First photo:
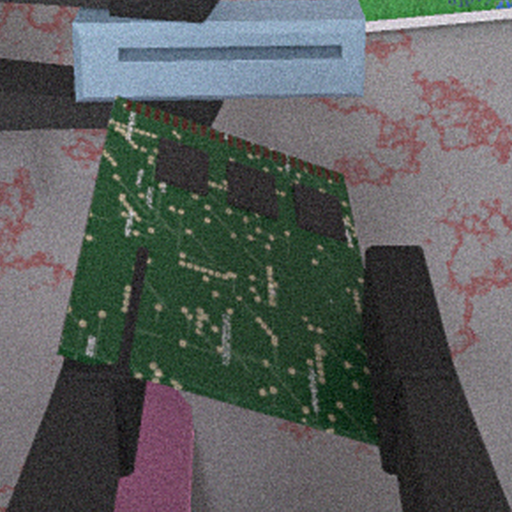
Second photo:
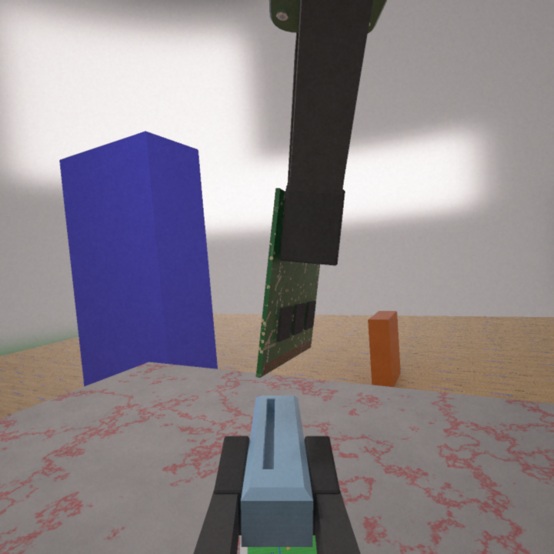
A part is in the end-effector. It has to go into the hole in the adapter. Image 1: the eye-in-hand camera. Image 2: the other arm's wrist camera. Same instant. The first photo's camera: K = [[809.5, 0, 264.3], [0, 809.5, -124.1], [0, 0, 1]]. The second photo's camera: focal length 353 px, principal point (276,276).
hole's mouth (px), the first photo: (230,54)
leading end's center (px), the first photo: (231,137)
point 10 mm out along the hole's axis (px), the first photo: (230,72)
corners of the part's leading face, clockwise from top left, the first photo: (119,95), (340,172), (337,178), (116,101)
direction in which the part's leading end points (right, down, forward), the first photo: [-0.05, -0.30, 0.95]
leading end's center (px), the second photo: (288,360)
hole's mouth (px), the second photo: (270,426)
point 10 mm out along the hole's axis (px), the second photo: (269,401)
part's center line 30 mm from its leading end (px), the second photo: (296,281)
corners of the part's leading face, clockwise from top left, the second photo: (256,376), (307,347), (310,348), (261,378)
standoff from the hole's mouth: 26.1 mm
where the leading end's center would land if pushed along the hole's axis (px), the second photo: (287,426)
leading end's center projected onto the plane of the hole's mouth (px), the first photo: (232,81)

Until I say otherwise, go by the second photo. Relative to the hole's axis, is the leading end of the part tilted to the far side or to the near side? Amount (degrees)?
near side, 1.1°

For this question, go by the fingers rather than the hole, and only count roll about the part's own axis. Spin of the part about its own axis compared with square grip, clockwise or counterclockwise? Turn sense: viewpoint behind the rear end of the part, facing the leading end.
clockwise

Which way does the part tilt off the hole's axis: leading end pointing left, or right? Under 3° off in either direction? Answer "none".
left

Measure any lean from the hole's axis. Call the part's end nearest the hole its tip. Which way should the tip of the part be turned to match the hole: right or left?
Right

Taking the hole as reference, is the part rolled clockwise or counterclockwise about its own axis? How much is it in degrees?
clockwise, 23.8°
